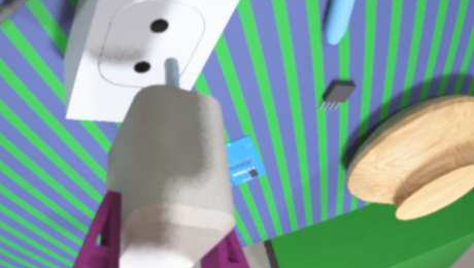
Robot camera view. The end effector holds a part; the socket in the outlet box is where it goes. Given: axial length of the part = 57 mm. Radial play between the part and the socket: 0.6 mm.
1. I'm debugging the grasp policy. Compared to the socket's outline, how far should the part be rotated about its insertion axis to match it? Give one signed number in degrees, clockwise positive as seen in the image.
-2.0°

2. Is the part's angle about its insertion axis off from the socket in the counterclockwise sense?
No.

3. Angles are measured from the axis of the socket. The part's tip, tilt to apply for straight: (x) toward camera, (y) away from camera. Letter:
x

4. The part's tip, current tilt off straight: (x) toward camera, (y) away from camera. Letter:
y

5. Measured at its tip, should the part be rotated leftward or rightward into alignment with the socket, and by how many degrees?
Leftward, 8.5°

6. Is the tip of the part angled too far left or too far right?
Too far right
